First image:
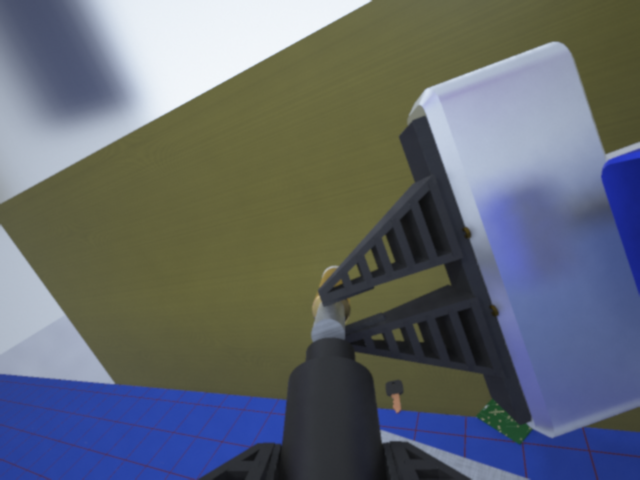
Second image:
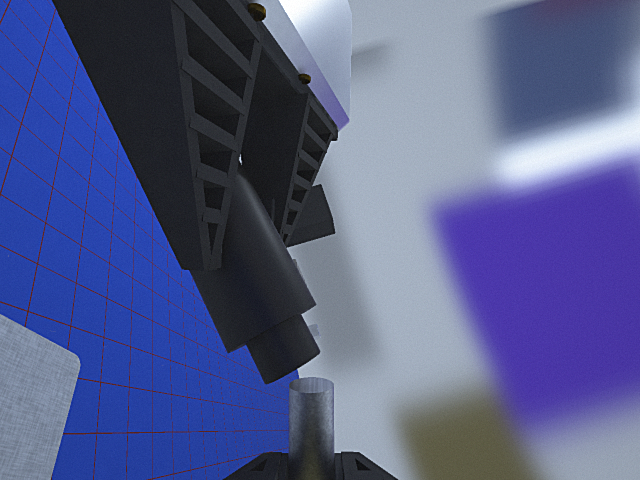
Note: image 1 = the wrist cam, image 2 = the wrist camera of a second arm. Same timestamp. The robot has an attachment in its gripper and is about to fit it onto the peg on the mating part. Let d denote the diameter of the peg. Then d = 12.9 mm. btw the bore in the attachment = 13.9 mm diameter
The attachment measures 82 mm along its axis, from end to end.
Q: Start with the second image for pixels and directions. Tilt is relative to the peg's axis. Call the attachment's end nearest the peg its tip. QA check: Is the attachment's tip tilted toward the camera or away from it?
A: The tip is tilted 10° toward the camera.
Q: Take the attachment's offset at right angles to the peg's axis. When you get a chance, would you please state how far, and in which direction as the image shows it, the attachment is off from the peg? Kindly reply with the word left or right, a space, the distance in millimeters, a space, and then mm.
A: left 5 mm
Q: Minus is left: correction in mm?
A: 5 mm
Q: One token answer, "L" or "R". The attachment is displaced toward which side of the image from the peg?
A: L
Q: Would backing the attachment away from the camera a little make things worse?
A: Yes
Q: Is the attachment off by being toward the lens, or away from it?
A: Away from the lens, 1 mm.
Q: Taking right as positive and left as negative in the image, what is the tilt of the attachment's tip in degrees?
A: 28°
